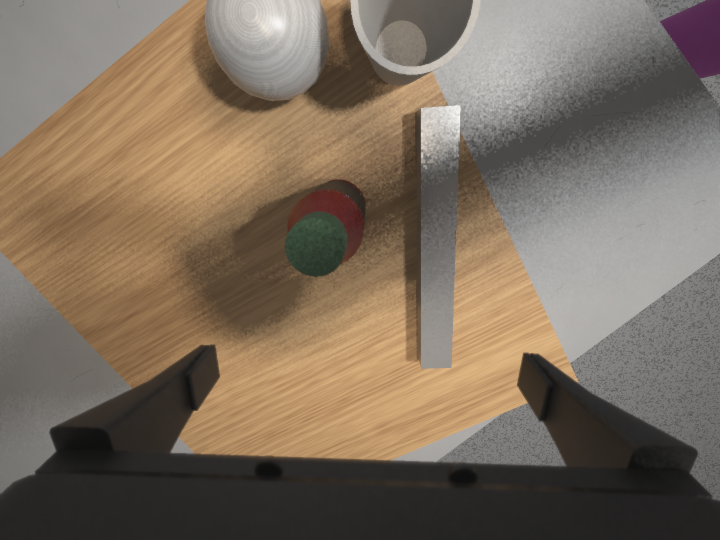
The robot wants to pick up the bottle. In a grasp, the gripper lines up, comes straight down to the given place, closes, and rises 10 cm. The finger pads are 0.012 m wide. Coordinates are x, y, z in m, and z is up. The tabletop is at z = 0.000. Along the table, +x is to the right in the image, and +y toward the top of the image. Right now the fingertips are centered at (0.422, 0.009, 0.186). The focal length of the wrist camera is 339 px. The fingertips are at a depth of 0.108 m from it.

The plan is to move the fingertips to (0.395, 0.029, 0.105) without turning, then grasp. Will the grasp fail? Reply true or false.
false

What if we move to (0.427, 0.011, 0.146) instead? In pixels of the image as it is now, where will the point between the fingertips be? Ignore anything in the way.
(379, 307)

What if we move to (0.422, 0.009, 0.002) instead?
(369, 233)

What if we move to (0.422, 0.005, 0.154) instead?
(367, 327)

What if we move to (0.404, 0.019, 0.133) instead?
(328, 278)

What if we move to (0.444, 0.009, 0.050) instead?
(400, 249)

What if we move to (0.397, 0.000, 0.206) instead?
(275, 435)

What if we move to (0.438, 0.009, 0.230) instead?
(442, 499)
